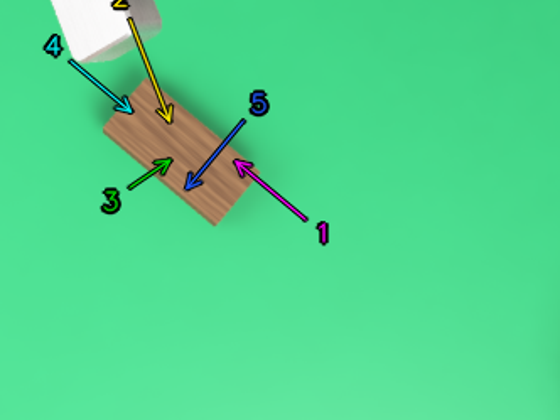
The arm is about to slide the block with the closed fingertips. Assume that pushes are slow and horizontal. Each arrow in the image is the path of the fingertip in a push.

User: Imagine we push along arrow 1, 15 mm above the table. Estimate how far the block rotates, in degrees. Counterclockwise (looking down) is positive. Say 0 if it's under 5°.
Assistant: 9
